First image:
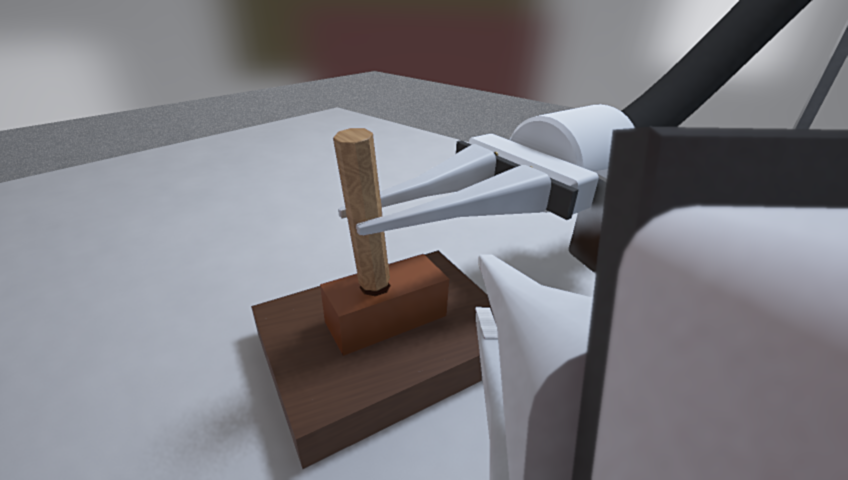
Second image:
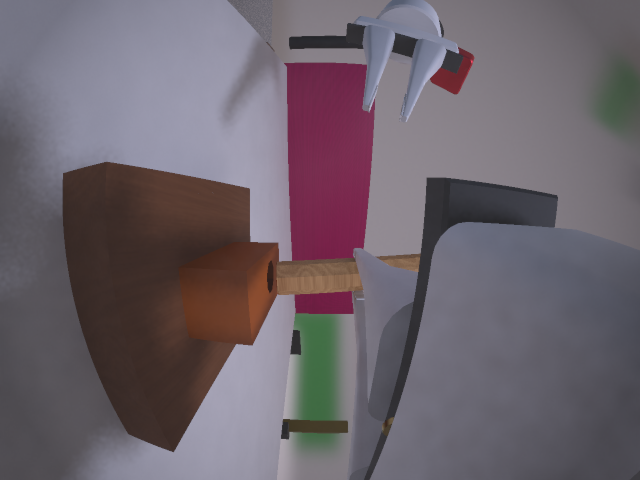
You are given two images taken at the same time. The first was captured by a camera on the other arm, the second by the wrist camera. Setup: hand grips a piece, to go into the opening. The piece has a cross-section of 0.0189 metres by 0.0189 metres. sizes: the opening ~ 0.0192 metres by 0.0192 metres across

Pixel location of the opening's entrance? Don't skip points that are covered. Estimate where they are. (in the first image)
(375, 286)
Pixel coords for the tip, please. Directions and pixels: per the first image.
(374, 280)
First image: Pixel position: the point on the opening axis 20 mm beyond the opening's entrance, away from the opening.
(374, 261)
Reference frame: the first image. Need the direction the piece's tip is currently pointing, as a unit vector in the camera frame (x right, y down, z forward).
[0.04, 0.80, 0.60]
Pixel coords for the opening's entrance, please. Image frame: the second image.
(270, 276)
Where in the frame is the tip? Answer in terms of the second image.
(277, 278)
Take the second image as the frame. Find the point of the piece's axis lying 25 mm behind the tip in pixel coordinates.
(318, 276)
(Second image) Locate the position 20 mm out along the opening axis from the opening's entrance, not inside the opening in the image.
(303, 277)
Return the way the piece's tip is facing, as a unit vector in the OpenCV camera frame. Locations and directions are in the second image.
[-1.00, 0.04, -0.09]
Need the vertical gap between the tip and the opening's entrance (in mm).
4.3 mm
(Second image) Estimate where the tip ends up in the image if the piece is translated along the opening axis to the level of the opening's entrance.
(270, 278)
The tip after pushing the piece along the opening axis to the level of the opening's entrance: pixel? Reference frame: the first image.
(374, 285)
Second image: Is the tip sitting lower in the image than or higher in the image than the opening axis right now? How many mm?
lower, 0.8 mm
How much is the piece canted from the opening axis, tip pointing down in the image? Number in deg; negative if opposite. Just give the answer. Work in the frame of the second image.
4
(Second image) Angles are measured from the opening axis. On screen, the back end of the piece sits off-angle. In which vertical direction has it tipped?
Up
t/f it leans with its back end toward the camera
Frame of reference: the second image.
false
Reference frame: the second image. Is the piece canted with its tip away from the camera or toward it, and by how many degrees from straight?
Tip toward the camera, 5°
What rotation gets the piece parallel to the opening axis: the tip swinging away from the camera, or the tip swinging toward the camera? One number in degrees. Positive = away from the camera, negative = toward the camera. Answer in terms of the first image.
-5
